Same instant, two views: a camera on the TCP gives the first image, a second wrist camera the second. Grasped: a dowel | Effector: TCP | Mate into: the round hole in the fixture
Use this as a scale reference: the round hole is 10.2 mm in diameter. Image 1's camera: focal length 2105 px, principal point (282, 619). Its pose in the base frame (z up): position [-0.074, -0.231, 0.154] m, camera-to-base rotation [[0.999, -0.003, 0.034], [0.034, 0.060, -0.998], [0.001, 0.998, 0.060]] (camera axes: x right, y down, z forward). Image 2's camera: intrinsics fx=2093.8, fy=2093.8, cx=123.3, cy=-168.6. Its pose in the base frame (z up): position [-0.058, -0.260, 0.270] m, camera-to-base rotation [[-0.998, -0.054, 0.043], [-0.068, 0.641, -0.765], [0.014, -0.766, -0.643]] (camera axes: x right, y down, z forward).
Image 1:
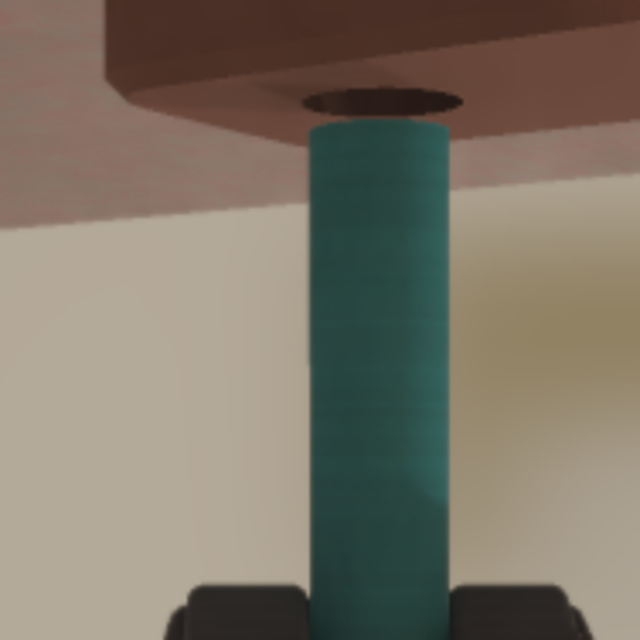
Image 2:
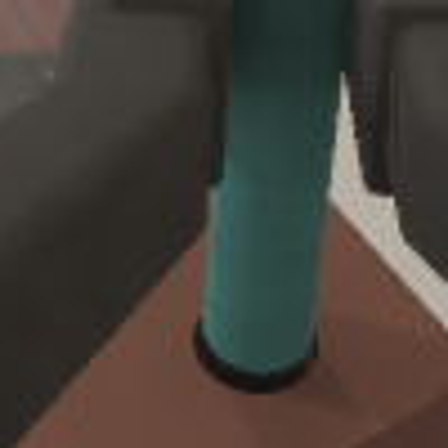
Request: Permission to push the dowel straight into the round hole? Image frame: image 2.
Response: Yes. It's lined up and straight, so slide it straight in.
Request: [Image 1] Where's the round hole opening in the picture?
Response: (381, 103)
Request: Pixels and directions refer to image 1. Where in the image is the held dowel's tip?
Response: (379, 131)
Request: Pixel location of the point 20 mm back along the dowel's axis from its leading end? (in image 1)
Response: (378, 452)
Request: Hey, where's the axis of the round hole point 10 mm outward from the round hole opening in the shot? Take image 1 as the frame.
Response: (381, 264)
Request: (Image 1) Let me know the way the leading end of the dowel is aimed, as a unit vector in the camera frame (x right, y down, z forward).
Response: [0.00, -1.00, -0.06]
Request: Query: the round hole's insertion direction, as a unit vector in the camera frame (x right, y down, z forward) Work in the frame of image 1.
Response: [0.00, -1.00, -0.06]
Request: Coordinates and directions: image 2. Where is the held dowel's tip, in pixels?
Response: (258, 327)
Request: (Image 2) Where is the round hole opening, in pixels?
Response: (255, 341)
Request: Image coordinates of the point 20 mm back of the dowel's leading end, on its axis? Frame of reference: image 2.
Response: (273, 162)
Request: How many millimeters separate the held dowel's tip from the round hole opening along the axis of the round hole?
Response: 1.7 mm
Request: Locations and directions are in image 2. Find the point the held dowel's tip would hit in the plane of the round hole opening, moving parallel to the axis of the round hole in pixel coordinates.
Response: (257, 340)
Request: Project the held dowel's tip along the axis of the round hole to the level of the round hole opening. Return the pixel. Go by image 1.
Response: (379, 103)
